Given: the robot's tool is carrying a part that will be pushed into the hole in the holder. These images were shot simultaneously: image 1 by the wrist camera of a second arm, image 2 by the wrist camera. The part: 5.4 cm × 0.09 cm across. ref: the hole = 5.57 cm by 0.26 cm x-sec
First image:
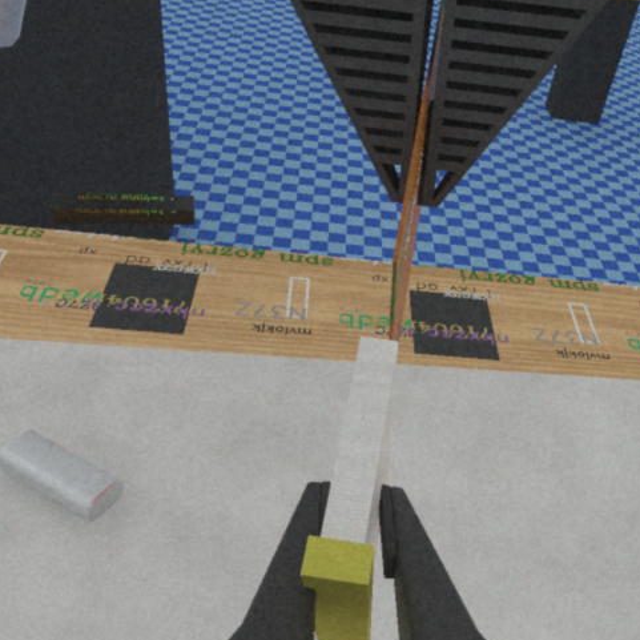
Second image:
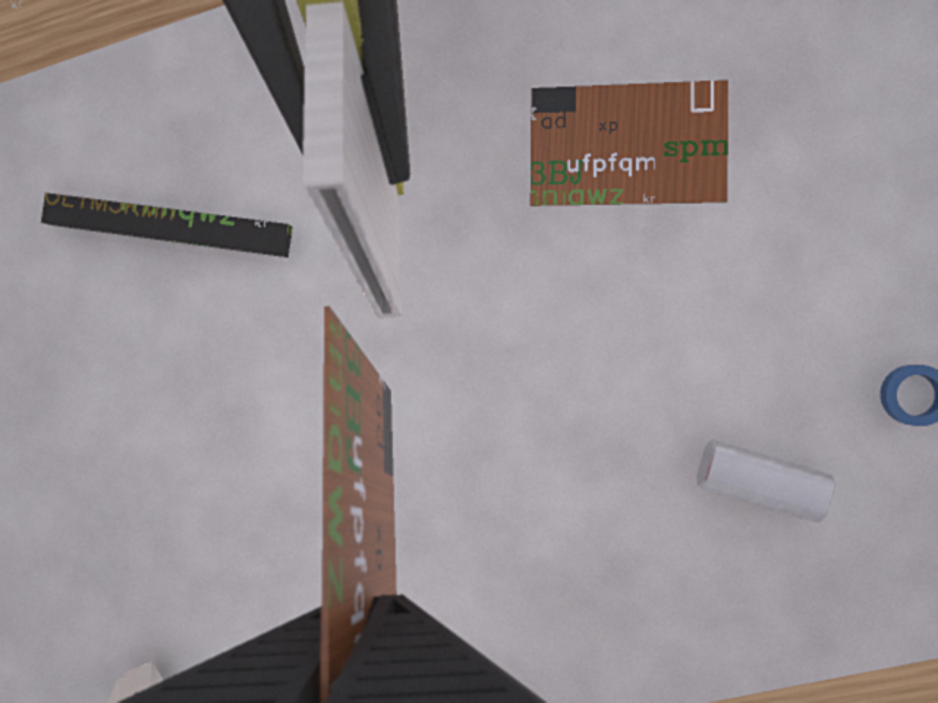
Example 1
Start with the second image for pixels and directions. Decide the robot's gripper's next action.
It's lined up and straight, so push it straight in.
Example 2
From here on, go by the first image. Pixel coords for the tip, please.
(390, 343)
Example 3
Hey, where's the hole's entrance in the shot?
(376, 421)
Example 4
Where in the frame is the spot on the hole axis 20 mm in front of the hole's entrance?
(390, 339)
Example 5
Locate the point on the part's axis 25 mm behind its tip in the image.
(405, 254)
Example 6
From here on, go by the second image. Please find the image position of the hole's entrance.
(363, 267)
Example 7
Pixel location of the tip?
(365, 357)
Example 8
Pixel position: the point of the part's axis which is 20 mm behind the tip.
(366, 463)
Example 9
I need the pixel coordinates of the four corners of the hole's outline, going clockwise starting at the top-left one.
(317, 191), (334, 189), (393, 315), (382, 316)
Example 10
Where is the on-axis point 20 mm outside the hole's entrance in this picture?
(365, 363)
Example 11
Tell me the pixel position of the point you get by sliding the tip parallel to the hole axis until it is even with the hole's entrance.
(363, 267)
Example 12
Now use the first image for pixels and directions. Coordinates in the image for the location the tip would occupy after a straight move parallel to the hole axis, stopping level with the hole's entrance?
(376, 421)
